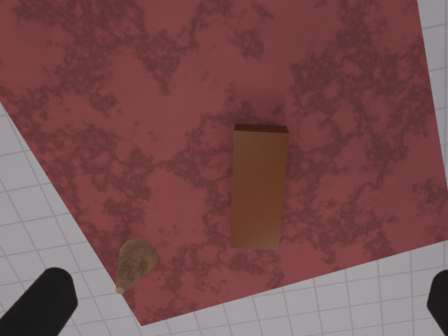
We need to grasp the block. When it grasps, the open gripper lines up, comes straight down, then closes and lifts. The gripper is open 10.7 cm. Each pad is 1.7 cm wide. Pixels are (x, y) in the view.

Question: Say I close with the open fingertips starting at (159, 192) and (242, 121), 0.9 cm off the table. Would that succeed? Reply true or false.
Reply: false
